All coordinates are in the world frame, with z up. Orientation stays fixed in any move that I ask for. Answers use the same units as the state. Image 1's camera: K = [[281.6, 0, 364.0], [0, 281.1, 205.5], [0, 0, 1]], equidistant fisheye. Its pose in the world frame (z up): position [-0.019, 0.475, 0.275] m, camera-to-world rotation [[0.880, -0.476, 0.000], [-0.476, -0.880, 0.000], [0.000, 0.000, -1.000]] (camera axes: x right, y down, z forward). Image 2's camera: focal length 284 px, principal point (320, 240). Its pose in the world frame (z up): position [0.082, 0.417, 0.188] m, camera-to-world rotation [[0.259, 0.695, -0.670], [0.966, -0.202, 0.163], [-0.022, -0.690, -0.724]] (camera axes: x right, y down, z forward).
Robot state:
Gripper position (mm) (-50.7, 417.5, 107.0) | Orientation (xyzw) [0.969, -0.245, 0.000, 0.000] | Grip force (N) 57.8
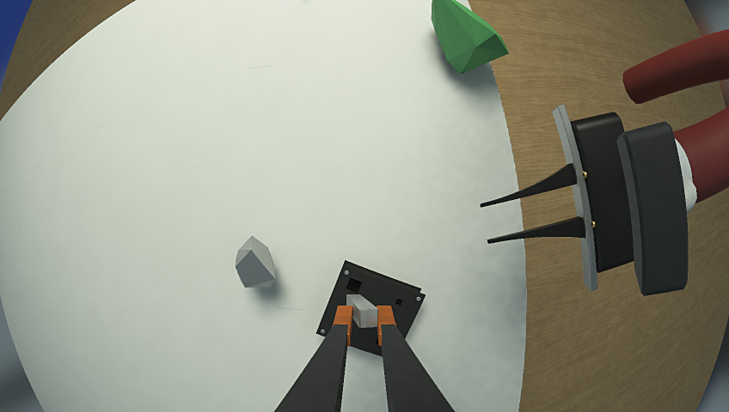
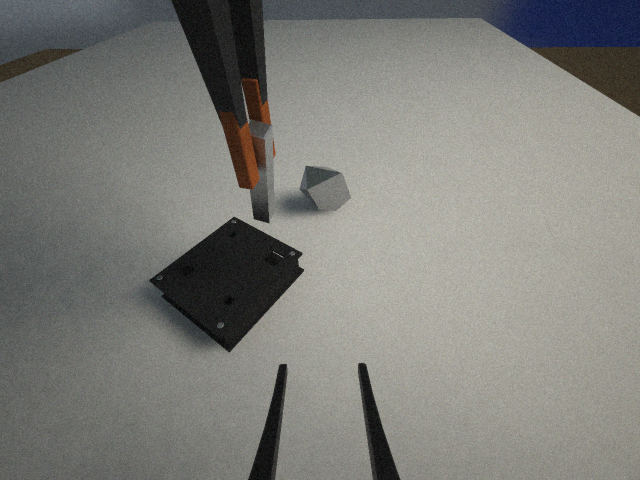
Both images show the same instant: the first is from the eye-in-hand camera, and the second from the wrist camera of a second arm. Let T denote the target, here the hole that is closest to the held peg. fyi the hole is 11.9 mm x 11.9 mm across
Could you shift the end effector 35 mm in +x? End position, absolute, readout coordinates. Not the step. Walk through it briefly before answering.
Now at (-50.7, 417.5, 107.0)
Move by (35.0, 0.0, 0.0)
x: -50.7 + 35.0 = -15.7
y: 417.5 + 0.0 = 417.5
z: 107.0 + 0.0 = 107.0
Answer: (-15.7, 417.5, 107.0)
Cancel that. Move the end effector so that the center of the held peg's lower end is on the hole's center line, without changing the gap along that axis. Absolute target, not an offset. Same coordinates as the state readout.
(-51.8, 417.6, 107.0)
